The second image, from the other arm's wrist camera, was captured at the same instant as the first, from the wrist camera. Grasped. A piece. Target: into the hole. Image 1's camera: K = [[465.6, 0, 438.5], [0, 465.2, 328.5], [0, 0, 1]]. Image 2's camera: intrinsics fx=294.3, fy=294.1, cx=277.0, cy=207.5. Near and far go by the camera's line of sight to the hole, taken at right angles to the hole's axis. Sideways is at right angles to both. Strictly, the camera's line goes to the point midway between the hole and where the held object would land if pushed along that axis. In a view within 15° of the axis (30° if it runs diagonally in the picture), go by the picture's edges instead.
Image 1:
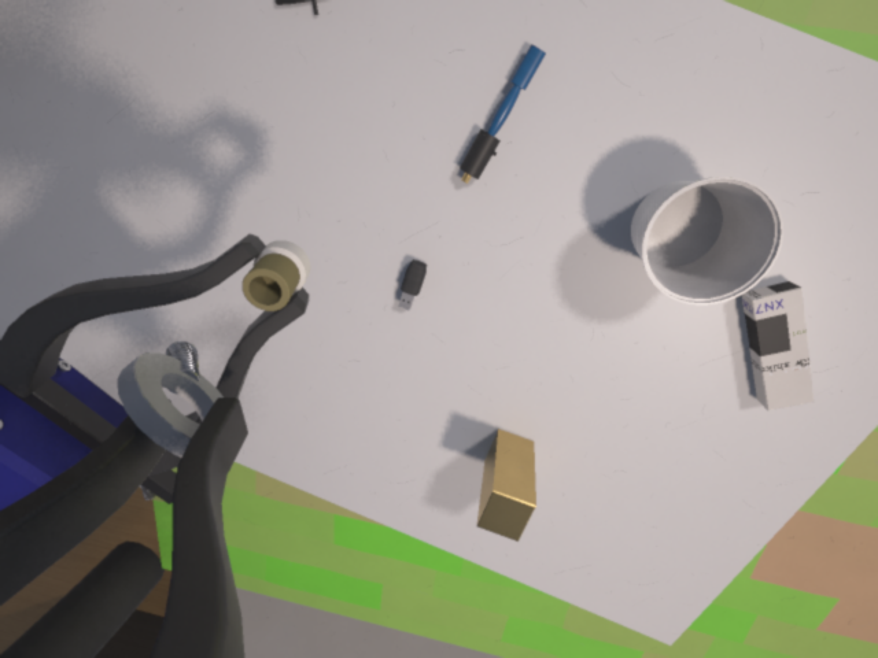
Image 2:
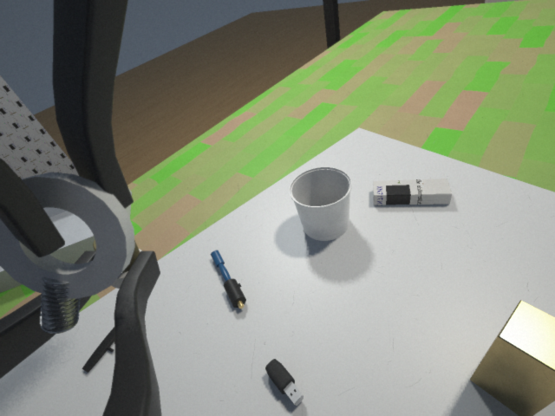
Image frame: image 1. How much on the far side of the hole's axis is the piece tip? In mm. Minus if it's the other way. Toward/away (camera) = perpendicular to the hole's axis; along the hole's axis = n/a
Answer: 39
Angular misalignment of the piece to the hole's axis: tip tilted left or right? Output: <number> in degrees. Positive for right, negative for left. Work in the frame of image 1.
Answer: -20
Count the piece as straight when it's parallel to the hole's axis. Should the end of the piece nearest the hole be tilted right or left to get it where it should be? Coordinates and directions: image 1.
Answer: right
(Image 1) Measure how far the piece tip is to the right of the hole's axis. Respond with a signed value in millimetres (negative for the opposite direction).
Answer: -8
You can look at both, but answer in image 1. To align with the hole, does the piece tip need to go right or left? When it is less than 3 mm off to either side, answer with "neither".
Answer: right
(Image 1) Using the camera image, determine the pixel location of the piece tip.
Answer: (181, 352)
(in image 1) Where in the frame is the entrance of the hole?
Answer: (265, 290)
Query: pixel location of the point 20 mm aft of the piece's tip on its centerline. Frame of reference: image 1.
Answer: (182, 385)
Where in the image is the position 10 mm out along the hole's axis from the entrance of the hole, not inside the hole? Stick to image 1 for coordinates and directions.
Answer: (254, 305)
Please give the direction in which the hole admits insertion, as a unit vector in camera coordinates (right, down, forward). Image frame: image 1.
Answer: [0.00, -0.51, 0.86]
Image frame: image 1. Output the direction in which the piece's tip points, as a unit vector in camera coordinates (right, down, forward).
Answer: [-0.44, -0.48, 0.76]
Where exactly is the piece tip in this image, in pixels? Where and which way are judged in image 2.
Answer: (60, 323)
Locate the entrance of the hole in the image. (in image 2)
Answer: (112, 238)
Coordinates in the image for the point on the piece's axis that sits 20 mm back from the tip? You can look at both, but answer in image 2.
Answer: (62, 269)
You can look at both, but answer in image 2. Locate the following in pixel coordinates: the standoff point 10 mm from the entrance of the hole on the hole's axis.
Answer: (103, 221)
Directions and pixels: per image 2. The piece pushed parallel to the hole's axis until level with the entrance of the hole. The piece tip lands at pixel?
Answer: (63, 326)
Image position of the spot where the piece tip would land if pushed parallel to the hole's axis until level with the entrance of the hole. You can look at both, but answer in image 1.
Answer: (184, 349)
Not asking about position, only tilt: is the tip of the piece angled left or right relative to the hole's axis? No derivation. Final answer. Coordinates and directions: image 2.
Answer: left
